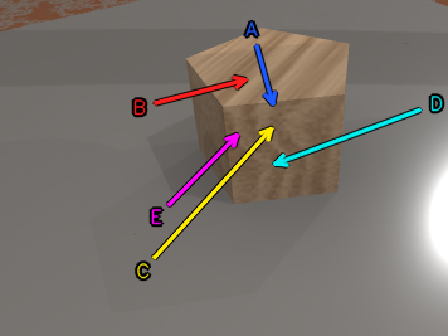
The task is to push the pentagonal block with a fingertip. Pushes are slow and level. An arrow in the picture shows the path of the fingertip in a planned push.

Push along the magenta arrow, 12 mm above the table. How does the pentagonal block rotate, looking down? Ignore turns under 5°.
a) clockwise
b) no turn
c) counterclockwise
a
